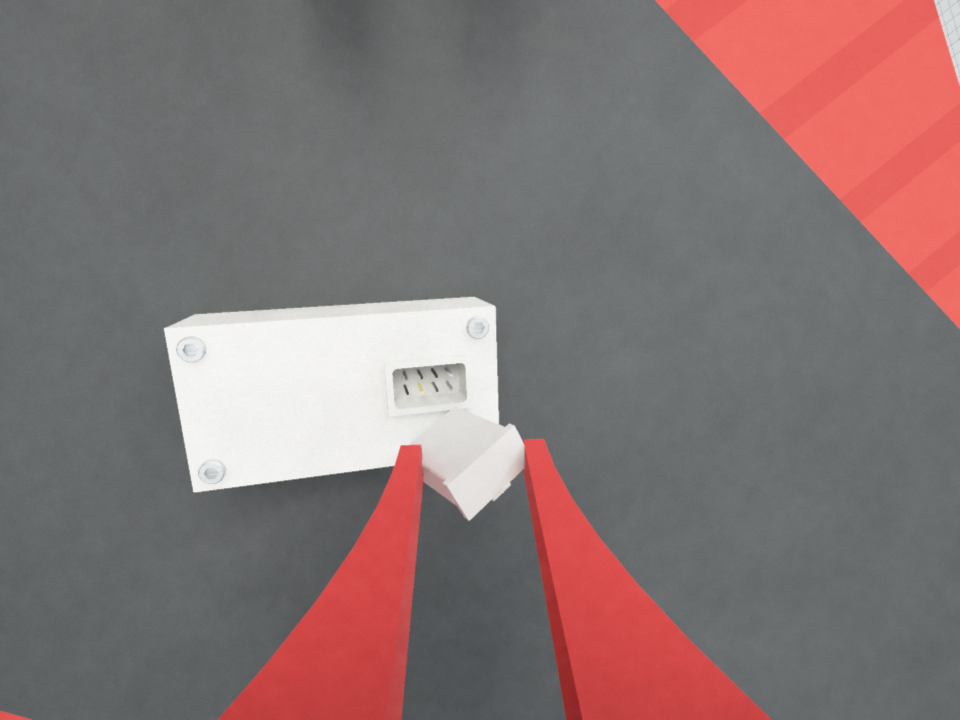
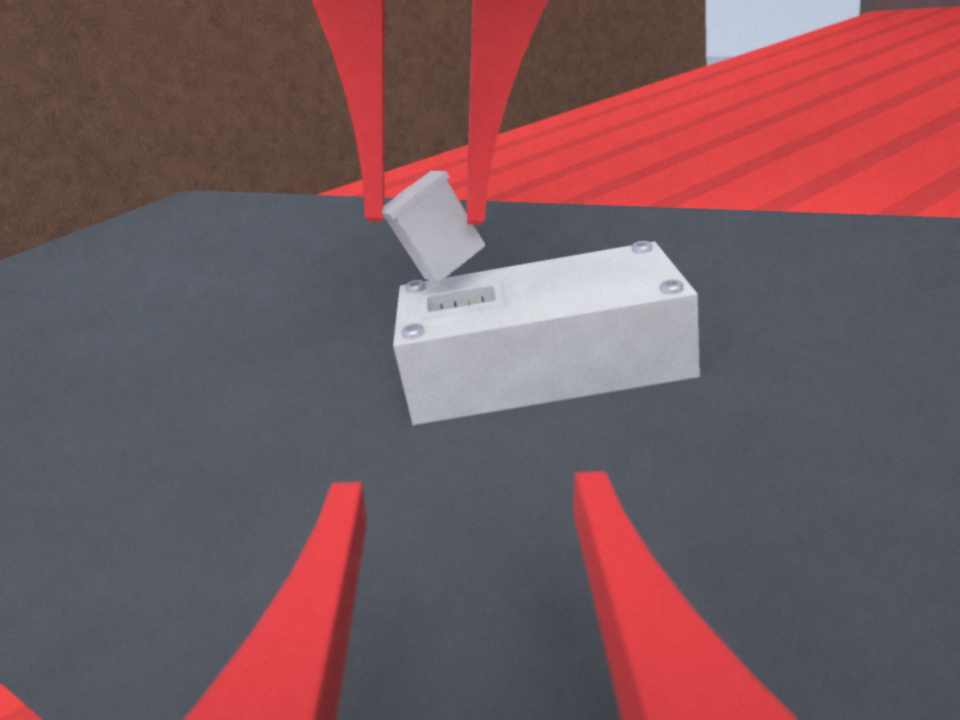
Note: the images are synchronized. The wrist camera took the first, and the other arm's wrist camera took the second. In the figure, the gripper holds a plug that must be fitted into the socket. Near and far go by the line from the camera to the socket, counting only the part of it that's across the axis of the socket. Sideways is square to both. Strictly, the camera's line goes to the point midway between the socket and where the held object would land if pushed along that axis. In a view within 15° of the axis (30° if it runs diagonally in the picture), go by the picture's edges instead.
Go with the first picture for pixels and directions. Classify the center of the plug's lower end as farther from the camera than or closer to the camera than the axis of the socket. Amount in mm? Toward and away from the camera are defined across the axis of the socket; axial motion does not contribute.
13 mm farther

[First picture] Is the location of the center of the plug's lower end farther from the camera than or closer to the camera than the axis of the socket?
Farther

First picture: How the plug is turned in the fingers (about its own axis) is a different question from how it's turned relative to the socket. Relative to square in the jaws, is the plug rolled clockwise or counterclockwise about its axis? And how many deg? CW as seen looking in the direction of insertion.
28° counterclockwise

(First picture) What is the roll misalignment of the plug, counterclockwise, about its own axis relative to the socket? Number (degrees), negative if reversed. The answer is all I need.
+27

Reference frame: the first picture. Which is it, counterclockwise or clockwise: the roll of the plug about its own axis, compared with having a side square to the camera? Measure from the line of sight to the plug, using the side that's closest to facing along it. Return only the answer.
Clockwise
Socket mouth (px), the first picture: (430, 385)
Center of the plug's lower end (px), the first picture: (437, 442)
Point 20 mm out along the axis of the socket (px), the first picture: (442, 407)
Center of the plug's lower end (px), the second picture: (455, 262)
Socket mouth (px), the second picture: (461, 298)
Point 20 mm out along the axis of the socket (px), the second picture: (448, 235)
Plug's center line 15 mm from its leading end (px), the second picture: (430, 222)
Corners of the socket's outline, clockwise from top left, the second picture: (427, 296), (493, 285), (496, 300), (426, 312)
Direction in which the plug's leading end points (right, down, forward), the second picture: [0.49, 0.74, 0.46]
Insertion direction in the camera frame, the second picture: [0.16, 0.87, 0.47]
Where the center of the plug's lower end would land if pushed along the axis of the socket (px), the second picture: (458, 281)
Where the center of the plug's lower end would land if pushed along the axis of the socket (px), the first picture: (434, 433)

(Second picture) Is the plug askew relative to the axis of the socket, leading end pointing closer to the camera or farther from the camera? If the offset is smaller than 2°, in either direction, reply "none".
none
